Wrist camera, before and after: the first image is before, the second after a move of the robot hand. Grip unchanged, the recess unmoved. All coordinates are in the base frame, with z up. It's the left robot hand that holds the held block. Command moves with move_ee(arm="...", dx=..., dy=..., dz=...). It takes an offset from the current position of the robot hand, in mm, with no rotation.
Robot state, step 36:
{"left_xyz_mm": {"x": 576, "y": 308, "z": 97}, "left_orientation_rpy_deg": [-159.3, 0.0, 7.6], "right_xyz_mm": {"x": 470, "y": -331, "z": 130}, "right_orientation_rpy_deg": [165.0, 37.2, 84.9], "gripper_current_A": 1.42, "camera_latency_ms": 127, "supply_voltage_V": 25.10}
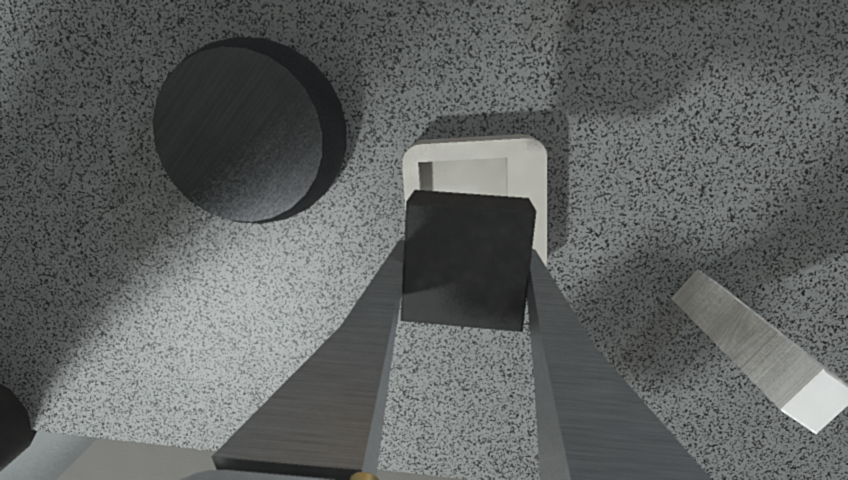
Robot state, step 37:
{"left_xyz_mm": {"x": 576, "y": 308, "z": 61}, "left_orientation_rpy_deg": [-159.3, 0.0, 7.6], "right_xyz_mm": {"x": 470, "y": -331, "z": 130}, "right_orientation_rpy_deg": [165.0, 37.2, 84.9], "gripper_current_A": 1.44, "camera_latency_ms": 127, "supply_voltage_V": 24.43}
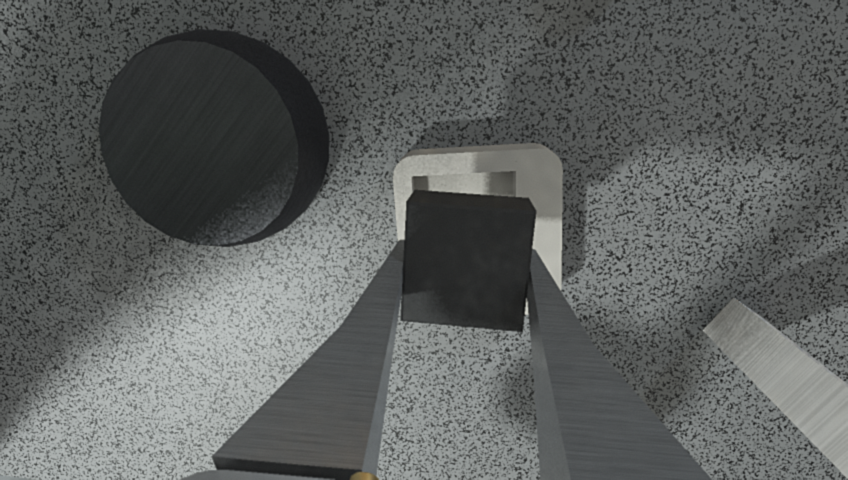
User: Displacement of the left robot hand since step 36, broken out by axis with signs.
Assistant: {"x": 0, "y": 0, "z": -36}
